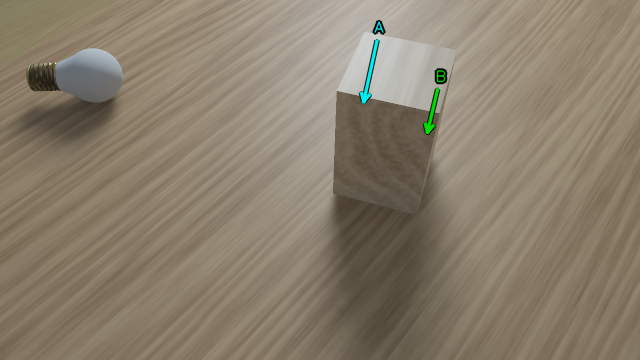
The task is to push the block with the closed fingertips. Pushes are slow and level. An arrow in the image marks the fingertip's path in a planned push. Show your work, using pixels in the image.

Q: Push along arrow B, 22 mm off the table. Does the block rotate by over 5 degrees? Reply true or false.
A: Center of mass: (391, 126)
Path: (437, 89) to (427, 132)
Looking along the push, its line passes 18 mm left of the center of mass.
Pushing on the left turns it clockwise.
Answer: true
